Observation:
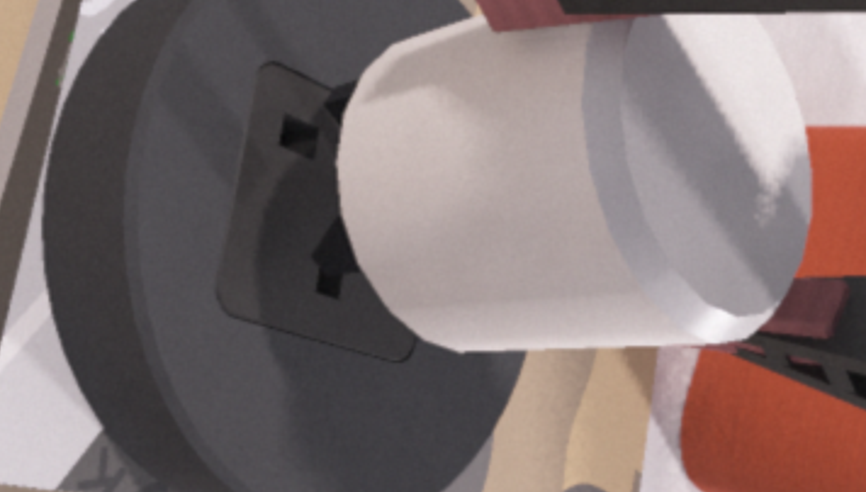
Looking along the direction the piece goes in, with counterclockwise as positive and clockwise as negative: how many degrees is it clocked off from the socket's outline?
-29°
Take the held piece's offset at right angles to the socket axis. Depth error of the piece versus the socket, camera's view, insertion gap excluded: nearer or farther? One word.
nearer
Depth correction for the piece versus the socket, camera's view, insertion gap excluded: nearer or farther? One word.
farther
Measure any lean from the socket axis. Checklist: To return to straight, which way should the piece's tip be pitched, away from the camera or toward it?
The tip should be pitched 4° toward the camera.
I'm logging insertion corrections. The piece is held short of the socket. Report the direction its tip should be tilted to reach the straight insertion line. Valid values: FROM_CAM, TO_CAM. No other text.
TO_CAM
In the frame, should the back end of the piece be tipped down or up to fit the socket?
down
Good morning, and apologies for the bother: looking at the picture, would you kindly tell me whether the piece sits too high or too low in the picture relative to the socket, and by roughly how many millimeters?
Too high, by 1.3 mm
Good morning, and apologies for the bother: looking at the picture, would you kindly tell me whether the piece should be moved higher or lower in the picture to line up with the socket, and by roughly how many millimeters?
Lower, by 1.3 mm
